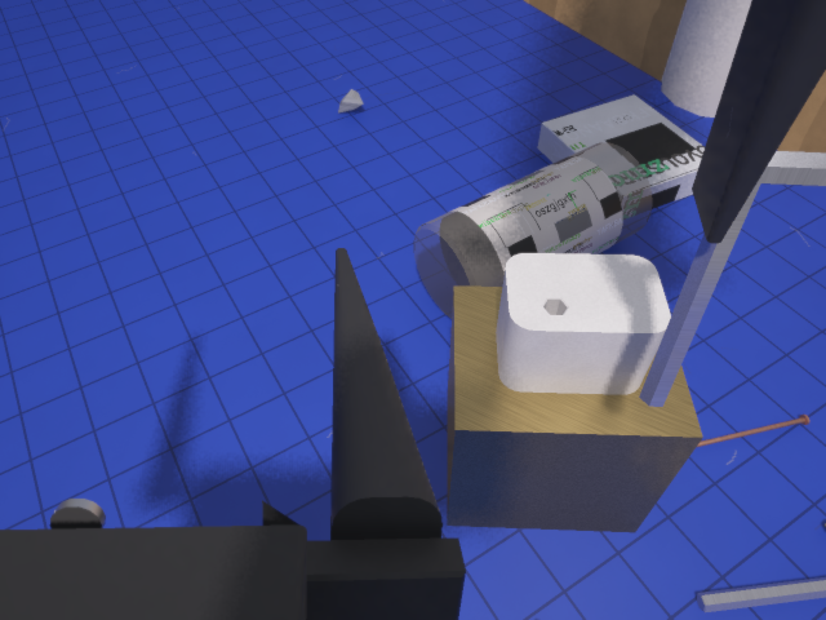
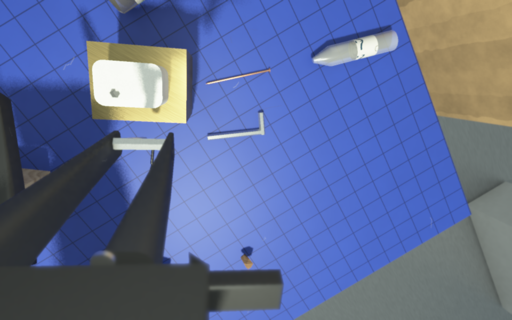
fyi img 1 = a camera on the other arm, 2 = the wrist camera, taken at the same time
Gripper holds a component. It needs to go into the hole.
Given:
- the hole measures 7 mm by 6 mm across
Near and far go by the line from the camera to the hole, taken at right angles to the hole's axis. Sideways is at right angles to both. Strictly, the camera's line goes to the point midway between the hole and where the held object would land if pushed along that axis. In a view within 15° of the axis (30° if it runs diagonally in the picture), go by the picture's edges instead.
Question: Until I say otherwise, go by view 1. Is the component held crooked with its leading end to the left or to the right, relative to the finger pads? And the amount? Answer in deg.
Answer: 4° left
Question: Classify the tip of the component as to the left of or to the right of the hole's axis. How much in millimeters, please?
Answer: 31.3 mm right
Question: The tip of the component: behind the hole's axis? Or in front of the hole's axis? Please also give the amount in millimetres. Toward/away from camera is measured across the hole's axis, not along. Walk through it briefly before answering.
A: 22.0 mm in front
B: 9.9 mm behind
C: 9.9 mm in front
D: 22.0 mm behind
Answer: View 1: leading end at (652,398), hole at (555,306)
View 2: leading end at (144,140), hole at (114,92)
Let g be the gap along the axis, d the offset away from view 1's camera, and s the offset to the right in view 1
s ≈ 31.3 mm
In view 1 it looks -16.7 mm out along the axis: 0.67 g + 0.74 d - 0.1 s = -16.7
In view 2 it looks -11.6 mm out along the axis: 0.3 g - 0.54 d - 0.79 s = -11.6
Solving: g = 4.1 mm, d = -22.0 mm
Answer: A
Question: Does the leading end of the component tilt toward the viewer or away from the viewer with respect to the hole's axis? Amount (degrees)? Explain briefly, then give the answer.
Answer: If it were straight, the component would be seen about 37° from end-on
It's seen about 47° from end-on
Its back end leans 47 - 37 = 10° away from the viewer, so its leading end points toward the viewer
Answer: 10° toward
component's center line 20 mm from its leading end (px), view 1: (676,339)
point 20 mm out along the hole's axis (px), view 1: (568,257)
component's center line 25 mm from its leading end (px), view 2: (136,141)
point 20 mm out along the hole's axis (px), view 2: (104,94)
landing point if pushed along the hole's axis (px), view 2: (145,139)
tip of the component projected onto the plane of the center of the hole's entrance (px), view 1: (647,406)
